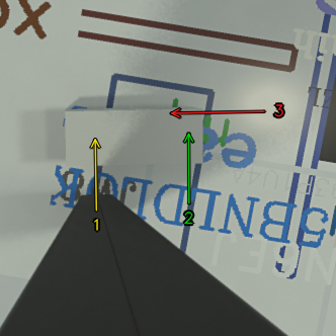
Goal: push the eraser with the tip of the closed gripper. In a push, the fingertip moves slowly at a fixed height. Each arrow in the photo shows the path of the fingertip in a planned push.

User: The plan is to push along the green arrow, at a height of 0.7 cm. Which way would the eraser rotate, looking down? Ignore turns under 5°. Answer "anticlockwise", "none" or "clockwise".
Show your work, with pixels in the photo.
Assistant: The push goes from (189, 203) to (188, 133).
In the photo, it goes mostly up.
The center of mass is at (131, 135).
The push's line passes right of the center of mass.
Pushing up, right of the center of mass, turns it counterclockwise.
Answer: anticlockwise
